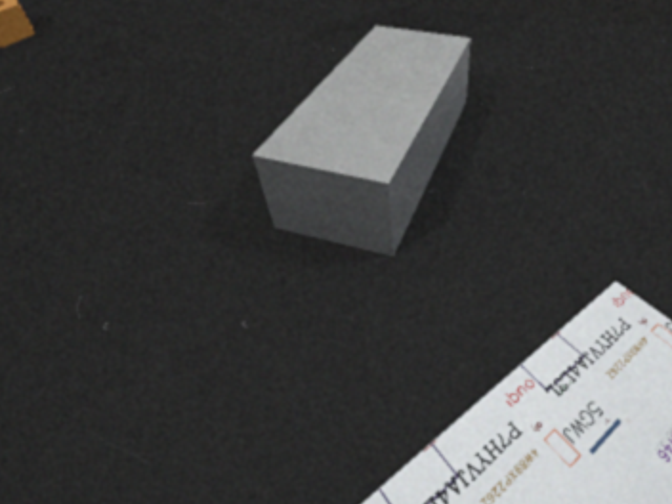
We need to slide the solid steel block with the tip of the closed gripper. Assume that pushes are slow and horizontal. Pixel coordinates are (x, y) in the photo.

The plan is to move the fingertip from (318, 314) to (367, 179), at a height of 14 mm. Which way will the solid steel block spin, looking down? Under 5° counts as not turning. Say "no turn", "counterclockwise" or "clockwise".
no turn
